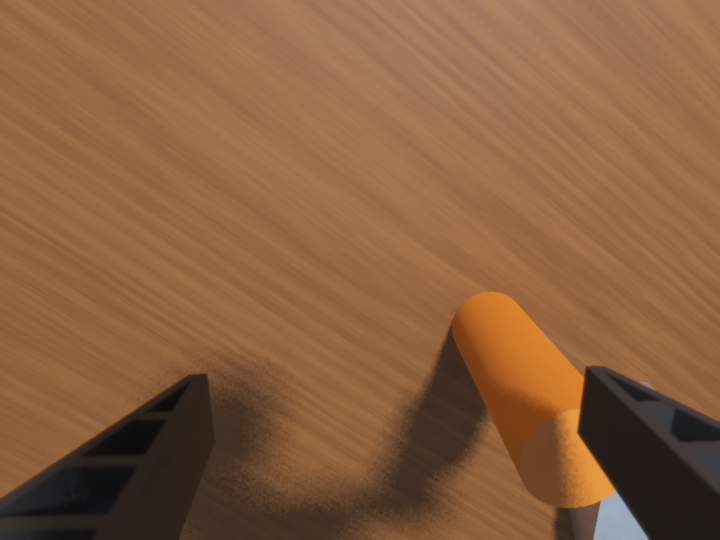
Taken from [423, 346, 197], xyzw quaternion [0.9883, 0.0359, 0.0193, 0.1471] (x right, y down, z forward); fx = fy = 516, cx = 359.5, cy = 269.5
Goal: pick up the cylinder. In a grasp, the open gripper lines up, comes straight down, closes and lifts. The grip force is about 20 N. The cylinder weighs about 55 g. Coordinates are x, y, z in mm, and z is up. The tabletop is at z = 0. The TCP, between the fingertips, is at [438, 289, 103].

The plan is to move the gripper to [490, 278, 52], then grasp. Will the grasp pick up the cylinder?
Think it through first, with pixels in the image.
Open fingertips: [422, 359] and [666, 354]
Their height above the table: 52 mm
Way in: clear.
The fingers overlap it by 34 mm from their tips.
Width at the pads: 29 mm
Once gripped, the pads press on it about 10° from head-on.
Weight: about 55 g
Center of mass: [521, 376], 11 mm horizontally from the middle of where it's gripped
The pads can hold that.
Answer: Yes.
